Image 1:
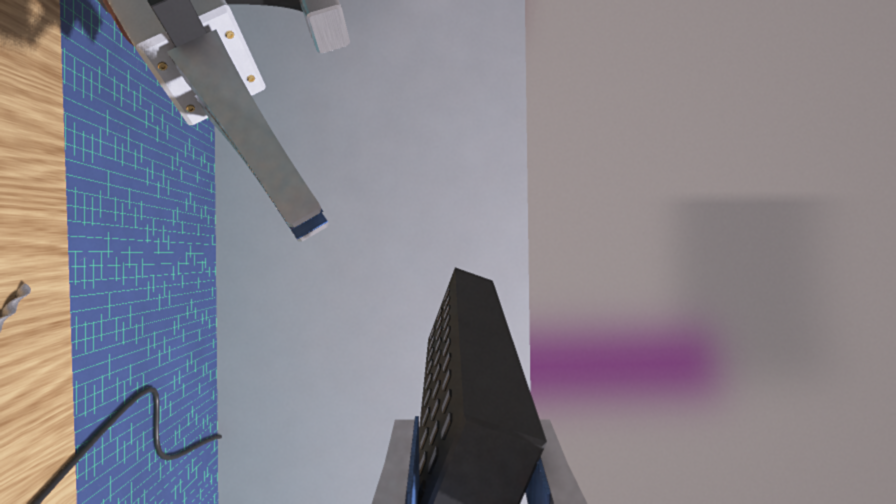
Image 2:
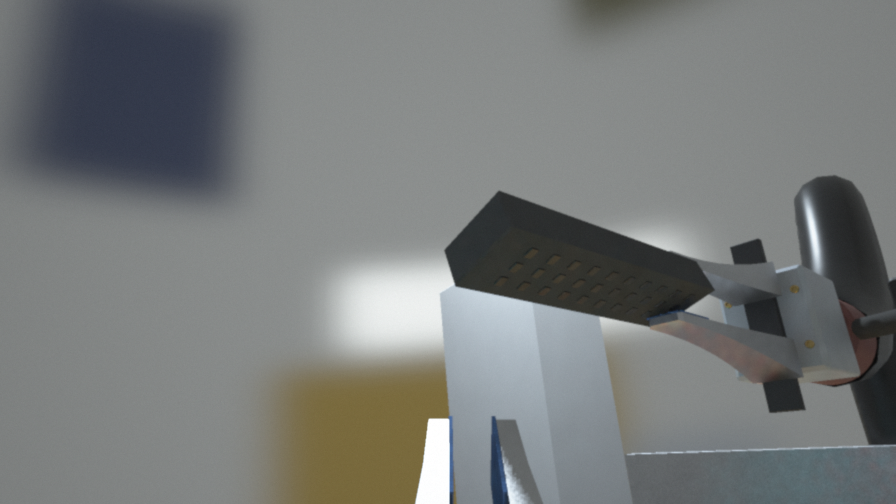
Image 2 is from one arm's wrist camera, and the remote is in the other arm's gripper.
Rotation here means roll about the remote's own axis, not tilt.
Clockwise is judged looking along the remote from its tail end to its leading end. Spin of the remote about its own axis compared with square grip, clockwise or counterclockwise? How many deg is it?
Clockwise, 19.9 deg

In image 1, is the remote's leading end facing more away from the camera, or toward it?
Away

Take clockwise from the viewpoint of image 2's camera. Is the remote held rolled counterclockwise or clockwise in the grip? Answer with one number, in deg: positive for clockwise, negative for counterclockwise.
-19.9
